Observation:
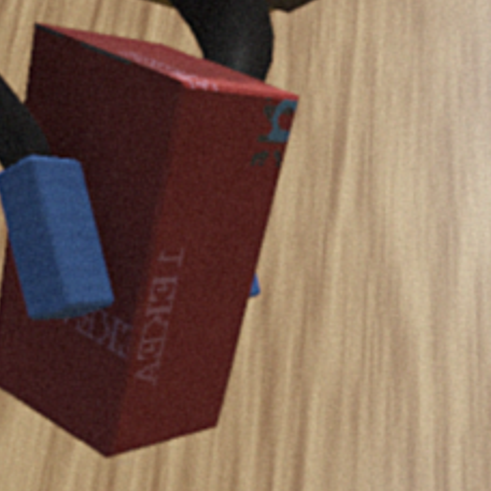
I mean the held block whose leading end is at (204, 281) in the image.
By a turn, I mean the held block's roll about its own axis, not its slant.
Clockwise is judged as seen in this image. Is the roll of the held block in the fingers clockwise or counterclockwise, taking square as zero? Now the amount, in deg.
3° counterclockwise

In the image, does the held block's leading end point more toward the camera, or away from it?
Toward

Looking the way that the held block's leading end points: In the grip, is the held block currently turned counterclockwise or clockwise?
Clockwise
